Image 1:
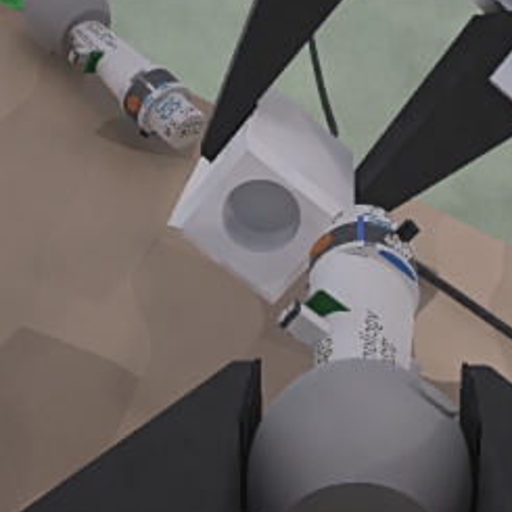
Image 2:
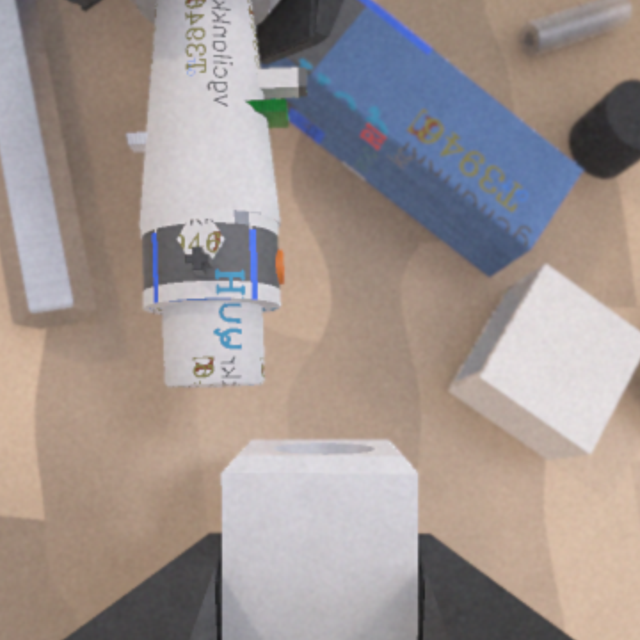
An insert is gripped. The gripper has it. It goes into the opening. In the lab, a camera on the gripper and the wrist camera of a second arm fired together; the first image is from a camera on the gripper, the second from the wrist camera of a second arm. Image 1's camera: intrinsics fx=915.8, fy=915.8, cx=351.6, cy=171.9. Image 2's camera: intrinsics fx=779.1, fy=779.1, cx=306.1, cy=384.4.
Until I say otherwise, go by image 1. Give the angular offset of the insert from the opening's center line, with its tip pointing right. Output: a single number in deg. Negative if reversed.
1
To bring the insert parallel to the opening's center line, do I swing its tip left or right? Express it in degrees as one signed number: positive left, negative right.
1
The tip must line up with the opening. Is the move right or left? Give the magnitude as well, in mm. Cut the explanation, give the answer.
22.0 mm left
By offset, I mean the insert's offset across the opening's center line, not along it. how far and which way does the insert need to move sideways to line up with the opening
22.0 mm left
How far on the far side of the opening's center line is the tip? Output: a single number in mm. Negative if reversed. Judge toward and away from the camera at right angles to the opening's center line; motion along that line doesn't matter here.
-2.6
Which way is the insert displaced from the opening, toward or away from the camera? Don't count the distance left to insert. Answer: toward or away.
toward
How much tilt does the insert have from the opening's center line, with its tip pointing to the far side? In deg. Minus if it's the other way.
-5
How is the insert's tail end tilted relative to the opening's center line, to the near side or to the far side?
Far side
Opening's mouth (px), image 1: (261, 216)
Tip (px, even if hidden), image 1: (363, 236)
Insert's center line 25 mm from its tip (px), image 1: (362, 298)
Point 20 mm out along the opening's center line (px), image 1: (252, 253)
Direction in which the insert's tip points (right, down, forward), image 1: [0.02, -0.39, 0.92]
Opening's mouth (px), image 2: (324, 448)
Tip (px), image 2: (215, 385)
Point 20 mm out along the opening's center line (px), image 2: (324, 331)
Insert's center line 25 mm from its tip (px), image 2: (210, 222)
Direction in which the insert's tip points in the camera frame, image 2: [0.03, 1.00, -0.04]
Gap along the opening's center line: 11.2 mm
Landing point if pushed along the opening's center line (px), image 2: (215, 459)
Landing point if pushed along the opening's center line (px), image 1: (362, 216)
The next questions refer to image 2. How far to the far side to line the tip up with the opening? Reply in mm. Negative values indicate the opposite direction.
13.5
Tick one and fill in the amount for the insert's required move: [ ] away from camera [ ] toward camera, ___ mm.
Away from camera, 13.5 mm
